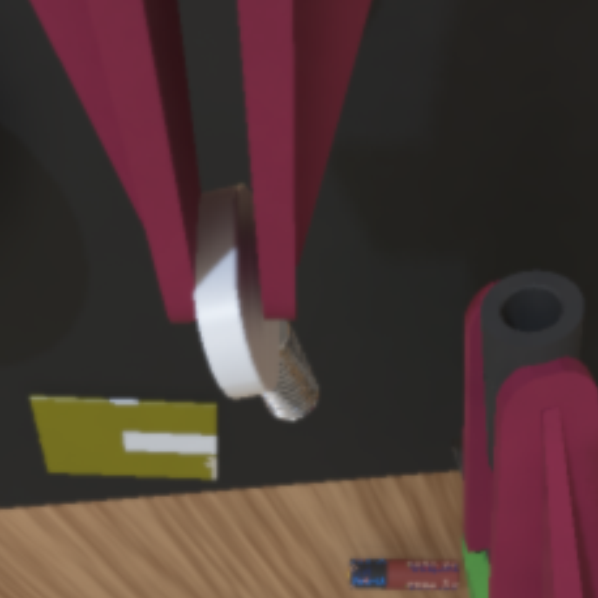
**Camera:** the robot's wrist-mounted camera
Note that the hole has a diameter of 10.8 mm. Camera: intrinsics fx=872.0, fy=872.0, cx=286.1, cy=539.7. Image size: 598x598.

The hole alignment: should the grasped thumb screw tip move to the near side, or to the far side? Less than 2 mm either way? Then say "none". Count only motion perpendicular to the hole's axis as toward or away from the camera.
far side

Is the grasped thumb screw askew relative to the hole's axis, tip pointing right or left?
right

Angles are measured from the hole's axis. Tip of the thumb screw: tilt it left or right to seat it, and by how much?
Left by 3°

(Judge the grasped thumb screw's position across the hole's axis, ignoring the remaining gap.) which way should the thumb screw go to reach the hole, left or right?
right

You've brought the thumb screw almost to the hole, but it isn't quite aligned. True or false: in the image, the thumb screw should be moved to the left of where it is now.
False

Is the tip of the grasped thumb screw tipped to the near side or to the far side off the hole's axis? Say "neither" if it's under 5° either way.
far side

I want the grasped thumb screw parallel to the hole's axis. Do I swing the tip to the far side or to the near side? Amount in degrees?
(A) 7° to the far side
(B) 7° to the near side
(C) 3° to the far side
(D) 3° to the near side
B

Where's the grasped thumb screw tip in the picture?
(293, 397)

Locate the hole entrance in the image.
(531, 307)

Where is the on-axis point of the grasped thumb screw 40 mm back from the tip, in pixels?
(220, 253)

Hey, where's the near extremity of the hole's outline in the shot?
(536, 329)

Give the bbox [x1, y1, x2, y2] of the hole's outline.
[501, 285, 561, 330]

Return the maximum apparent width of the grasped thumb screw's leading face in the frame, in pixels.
52 px

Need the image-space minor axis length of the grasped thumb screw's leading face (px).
43 px

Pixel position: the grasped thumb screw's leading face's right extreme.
(319, 391)

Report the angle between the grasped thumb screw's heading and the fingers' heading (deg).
16°

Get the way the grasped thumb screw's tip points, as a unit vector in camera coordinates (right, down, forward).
[0.27, 0.37, 0.89]

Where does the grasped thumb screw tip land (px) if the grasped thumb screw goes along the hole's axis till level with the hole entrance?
(296, 406)
